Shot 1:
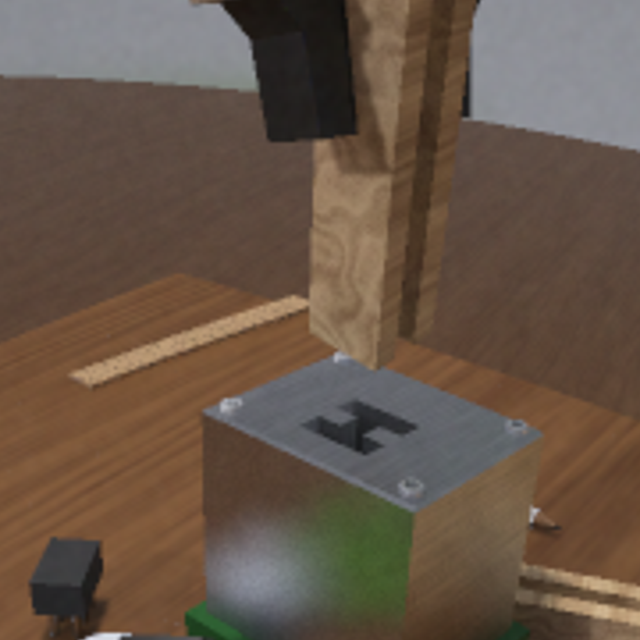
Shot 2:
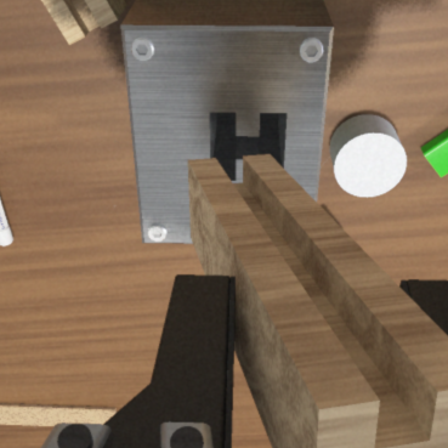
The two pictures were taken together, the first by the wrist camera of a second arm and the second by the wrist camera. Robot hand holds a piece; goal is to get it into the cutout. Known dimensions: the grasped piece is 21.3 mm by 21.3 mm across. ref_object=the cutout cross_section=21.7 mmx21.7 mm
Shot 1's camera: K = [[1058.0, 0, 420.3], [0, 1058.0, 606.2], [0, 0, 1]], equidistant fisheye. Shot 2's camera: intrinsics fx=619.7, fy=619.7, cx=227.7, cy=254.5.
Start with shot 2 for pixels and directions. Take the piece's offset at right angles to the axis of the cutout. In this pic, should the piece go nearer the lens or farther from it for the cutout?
Nearer
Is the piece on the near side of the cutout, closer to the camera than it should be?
No
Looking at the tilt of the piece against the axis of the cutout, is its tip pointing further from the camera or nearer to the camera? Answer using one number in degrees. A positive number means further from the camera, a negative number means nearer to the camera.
11
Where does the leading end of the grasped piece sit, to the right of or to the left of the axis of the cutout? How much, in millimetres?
Left, 5 mm
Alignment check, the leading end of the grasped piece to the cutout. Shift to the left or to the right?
Right
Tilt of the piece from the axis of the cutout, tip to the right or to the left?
Left
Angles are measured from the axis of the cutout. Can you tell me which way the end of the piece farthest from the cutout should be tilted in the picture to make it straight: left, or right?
Left
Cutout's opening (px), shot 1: (359, 426)
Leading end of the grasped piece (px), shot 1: (370, 331)
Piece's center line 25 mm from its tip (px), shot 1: (377, 248)
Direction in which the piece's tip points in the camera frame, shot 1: [-0.09, 0.58, 0.81]
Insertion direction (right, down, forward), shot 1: [-0.09, 0.80, 0.60]
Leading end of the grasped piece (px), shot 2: (229, 196)
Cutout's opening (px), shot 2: (247, 148)
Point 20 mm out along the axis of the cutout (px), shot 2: (247, 181)
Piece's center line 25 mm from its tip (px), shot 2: (252, 233)
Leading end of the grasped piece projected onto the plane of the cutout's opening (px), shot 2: (231, 155)
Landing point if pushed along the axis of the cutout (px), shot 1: (364, 417)
